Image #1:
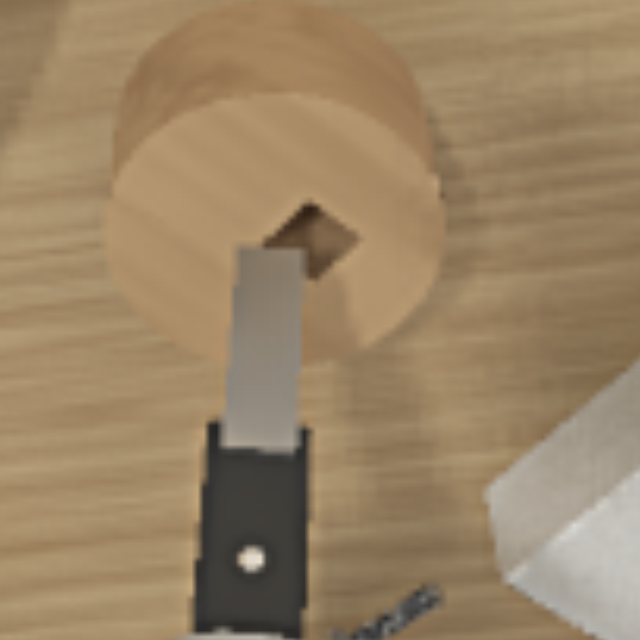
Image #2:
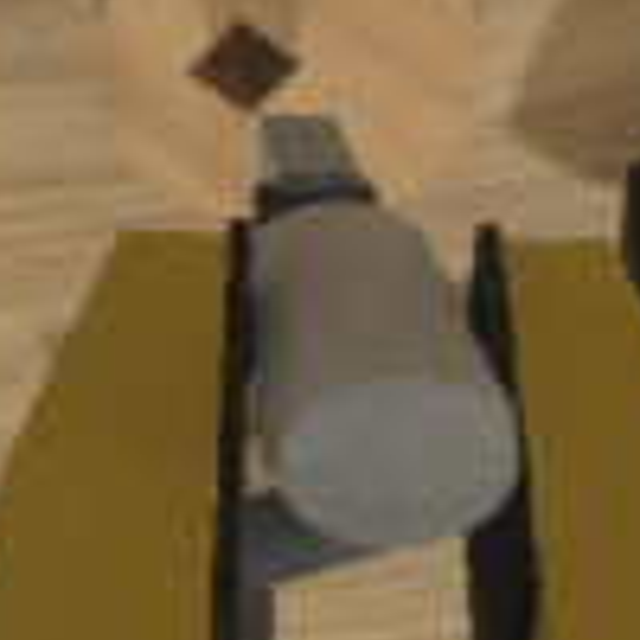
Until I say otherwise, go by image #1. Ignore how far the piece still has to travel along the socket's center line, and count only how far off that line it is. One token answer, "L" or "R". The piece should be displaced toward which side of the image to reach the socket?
R

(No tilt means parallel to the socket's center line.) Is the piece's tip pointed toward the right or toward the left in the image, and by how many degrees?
Toward the right, 4.6°

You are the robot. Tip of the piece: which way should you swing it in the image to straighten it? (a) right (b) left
b

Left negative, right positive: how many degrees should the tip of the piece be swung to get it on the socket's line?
-4.6°

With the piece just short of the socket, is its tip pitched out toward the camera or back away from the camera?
Out toward the camera

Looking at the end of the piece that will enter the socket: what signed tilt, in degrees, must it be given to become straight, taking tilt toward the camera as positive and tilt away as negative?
-20.0°

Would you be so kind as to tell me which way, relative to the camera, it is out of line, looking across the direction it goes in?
Toward the camera

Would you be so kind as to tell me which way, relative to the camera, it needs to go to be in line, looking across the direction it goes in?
Away from the camera

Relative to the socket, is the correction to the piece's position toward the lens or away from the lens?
Away from the lens
